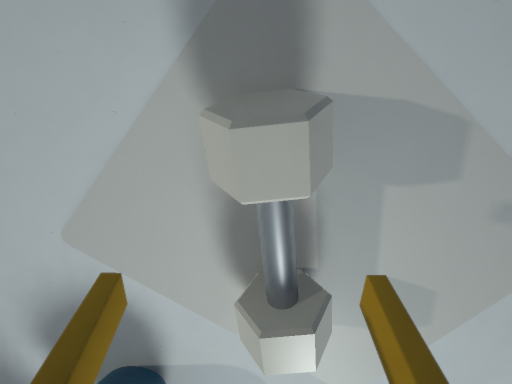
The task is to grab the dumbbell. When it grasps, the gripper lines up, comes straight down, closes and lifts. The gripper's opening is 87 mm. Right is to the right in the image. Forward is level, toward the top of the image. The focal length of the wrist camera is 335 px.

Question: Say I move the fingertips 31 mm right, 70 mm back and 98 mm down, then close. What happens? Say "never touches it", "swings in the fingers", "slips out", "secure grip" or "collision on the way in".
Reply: swings in the fingers

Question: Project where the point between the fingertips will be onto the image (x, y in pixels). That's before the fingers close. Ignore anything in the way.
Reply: (290, 262)

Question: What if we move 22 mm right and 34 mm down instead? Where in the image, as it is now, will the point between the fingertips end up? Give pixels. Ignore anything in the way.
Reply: (294, 234)

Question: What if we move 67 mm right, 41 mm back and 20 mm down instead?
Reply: (386, 320)

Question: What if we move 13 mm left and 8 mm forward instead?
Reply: (208, 272)

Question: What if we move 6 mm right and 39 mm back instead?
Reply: (259, 358)
